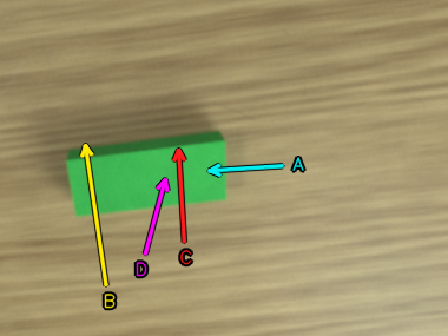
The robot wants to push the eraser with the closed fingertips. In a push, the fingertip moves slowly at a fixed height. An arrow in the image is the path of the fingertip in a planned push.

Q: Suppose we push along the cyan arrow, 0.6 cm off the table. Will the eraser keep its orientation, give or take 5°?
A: Yes
